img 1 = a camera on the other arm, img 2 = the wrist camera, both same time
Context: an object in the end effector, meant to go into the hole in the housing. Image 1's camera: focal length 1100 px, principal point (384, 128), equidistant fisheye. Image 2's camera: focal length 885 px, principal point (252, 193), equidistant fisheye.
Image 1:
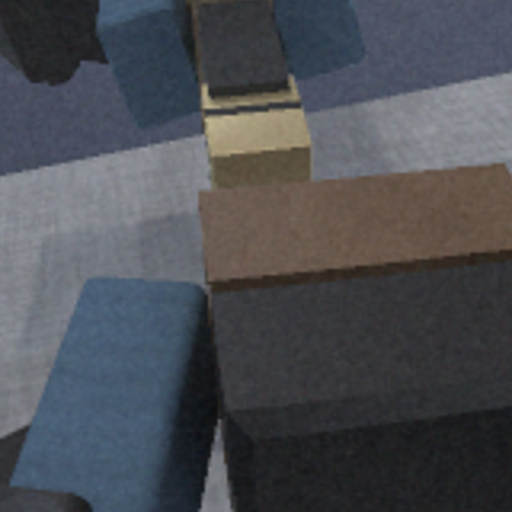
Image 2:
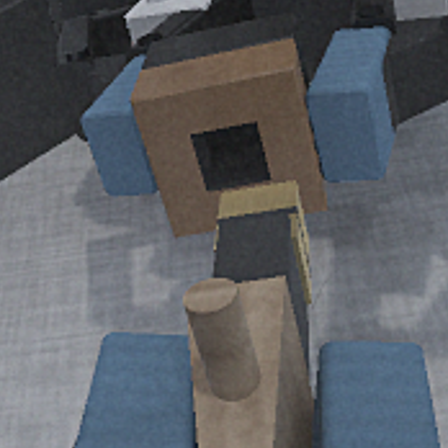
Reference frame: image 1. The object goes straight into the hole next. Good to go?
No. Shift the object 5 mm right. Then guide it straight in.
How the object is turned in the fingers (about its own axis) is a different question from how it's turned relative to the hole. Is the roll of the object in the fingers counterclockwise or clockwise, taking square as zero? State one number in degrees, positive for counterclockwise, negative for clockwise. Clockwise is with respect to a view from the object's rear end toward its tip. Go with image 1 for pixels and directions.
13
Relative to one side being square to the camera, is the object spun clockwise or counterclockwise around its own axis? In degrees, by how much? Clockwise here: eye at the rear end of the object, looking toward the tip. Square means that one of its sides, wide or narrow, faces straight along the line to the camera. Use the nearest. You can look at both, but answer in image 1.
counterclockwise, 6 deg
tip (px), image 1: (263, 191)
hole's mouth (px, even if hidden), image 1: (351, 294)
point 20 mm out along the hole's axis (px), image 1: (313, 161)
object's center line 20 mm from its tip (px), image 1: (242, 85)
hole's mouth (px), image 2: (231, 157)
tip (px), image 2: (265, 217)
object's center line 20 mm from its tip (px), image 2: (262, 317)
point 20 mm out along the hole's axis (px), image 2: (222, 236)
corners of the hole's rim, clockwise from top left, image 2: (189, 134), (256, 121), (271, 180), (207, 192)
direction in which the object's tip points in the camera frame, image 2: [0.03, -0.50, 0.87]
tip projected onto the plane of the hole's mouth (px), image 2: (267, 154)
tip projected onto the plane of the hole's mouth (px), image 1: (288, 306)
